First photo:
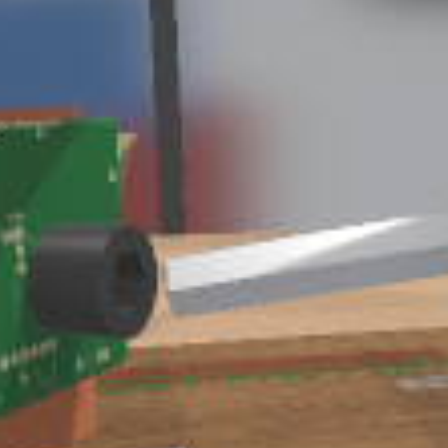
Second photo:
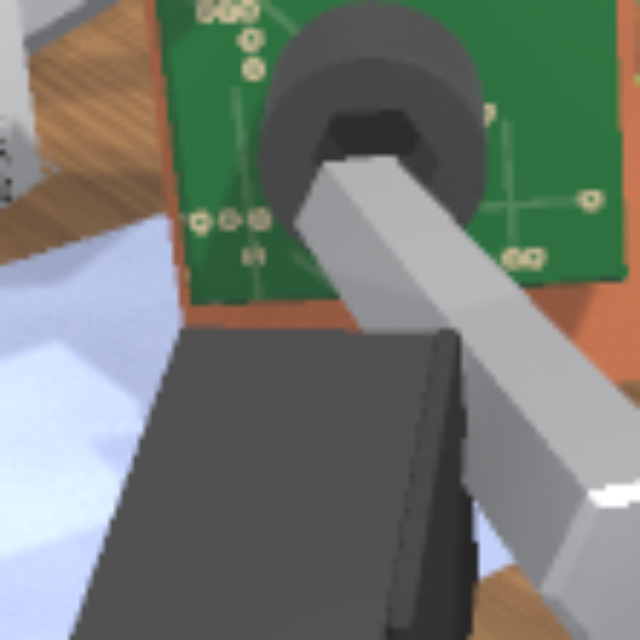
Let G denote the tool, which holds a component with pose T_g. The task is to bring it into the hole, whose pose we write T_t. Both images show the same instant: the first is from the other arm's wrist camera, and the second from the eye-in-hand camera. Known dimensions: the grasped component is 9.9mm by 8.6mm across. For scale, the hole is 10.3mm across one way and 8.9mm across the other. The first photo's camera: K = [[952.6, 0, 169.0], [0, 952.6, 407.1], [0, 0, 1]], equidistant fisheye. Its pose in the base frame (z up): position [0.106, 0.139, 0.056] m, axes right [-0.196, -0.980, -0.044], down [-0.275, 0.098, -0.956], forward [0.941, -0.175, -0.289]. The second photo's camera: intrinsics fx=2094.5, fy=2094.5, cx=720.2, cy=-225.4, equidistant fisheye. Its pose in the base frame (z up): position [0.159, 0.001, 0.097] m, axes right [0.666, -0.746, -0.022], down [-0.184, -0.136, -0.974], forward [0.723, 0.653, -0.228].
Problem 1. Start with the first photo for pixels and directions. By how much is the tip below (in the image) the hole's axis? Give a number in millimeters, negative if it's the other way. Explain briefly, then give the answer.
Tip at (173, 287), hole at (129, 282)
Gap along the axis ≈ 8.0 mm
Pushed straight in, it lands at (126, 285)
Its miss has a component of 3.1 px toward the bottom of the picture
Scale that way ≈ 6.59 px/mm
Offset = 3.1 / 6.59 = 0.5 mm
Answer: +0.5

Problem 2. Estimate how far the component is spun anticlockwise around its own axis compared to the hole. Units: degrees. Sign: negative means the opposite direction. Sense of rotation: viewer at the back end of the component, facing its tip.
-1

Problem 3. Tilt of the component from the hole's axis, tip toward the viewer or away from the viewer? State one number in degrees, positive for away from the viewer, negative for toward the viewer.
-10

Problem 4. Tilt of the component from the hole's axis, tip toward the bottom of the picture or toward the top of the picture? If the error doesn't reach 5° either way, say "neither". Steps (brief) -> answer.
Tip at (173, 287)
30 mm back along its center line: (375, 253)
If it were straight, that would be at (370, 298)
The difference has a component of 46.7 px toward the top of the picture
At about 7.3 px/mm, that's 46.7 / 7.3 = 6.4 mm
Its back end leans asin(6.4 / 30) = 12° that way, so its tip points toward the bottom of the picture
Answer: Down

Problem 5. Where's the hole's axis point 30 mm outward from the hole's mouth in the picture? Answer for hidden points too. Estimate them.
(316, 291)

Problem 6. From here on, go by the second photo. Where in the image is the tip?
(361, 214)

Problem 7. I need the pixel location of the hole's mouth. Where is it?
(373, 165)

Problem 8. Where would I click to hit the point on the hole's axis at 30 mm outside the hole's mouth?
(367, 355)

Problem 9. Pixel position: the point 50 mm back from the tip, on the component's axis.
(543, 444)

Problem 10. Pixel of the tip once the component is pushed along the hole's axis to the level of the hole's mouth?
(363, 170)
